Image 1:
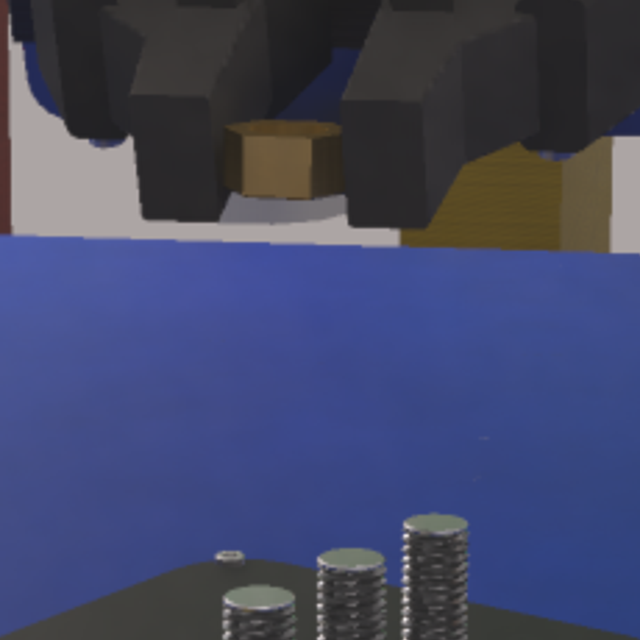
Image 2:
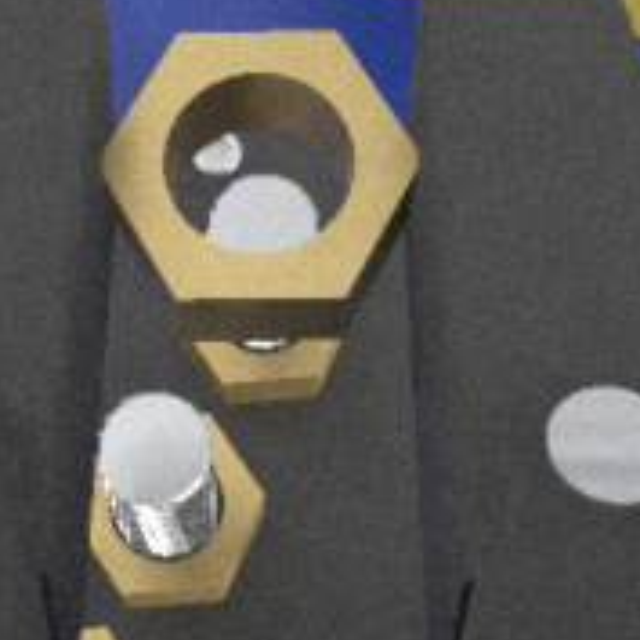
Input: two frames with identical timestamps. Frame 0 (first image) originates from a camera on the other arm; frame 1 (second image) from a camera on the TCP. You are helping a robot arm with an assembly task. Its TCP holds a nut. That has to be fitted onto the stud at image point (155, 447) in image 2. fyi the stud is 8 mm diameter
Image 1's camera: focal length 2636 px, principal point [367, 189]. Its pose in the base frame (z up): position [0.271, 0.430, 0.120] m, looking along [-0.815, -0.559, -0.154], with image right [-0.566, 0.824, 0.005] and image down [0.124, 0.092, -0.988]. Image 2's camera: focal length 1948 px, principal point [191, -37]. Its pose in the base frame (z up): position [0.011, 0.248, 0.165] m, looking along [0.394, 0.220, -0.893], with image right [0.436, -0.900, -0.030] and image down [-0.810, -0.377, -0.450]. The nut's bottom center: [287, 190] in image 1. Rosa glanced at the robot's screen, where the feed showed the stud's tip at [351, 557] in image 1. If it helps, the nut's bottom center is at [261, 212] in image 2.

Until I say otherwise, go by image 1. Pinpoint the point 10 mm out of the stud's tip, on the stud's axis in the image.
[352, 471]
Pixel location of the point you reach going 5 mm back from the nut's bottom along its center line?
[288, 145]
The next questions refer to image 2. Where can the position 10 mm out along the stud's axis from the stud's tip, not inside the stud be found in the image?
[147, 410]
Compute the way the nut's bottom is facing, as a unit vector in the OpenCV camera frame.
[0.05, 0.46, 0.89]
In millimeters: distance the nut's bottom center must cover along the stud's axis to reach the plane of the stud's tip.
42.0 mm
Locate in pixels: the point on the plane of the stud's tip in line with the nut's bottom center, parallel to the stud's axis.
[260, 422]
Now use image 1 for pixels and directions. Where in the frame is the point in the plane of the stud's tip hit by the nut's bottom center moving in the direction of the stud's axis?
[287, 558]
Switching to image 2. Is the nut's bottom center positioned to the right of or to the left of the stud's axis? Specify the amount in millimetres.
7.1 mm right
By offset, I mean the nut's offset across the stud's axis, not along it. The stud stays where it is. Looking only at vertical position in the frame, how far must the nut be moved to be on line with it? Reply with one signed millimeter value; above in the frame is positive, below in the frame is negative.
-1.6 mm
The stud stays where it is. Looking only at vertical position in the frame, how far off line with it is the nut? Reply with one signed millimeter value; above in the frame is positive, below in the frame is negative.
+1.6 mm
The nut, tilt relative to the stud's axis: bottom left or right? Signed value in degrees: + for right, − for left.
1.1
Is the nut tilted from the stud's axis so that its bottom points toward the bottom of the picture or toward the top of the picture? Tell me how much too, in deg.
0.5° down
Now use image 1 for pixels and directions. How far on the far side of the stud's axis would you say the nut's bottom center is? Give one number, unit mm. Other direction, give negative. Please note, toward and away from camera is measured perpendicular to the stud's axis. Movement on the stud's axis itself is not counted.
-0.4
